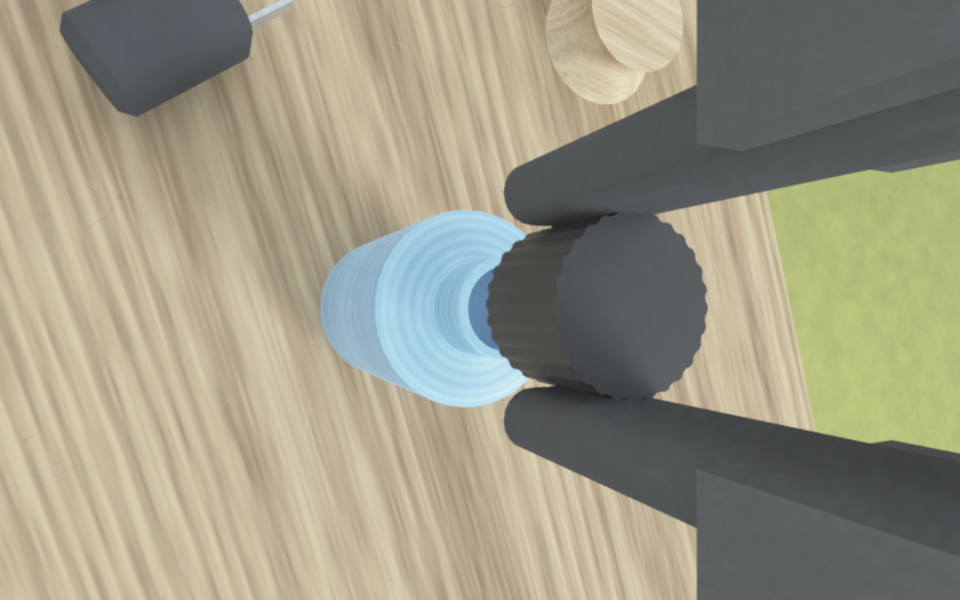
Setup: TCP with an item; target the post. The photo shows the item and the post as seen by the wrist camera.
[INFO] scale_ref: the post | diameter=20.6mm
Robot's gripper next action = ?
It's lined up and straight, so push it straight on.

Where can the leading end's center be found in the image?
(556, 306)

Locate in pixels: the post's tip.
(507, 308)

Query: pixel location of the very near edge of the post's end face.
(461, 308)

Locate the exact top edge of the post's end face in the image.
(507, 258)

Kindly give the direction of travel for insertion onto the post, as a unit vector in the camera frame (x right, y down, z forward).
[-0.41, 0.00, 0.91]

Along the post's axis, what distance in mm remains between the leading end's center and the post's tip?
18.5 mm

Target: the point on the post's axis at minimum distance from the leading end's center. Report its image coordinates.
(556, 309)

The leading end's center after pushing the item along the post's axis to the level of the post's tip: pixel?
(506, 306)
